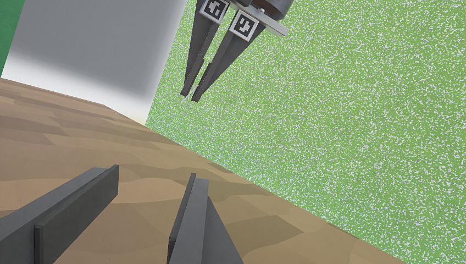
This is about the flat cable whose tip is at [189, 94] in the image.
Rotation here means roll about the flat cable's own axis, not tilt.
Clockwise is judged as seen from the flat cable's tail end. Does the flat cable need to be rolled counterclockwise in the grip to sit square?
No

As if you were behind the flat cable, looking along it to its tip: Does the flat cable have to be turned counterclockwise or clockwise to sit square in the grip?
Clockwise

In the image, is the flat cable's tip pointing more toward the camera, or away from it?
Toward

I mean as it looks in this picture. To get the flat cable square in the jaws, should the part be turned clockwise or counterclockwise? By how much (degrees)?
Counterclockwise, 17 degrees

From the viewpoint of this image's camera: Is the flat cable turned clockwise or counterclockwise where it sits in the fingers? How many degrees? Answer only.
Clockwise, 17 degrees
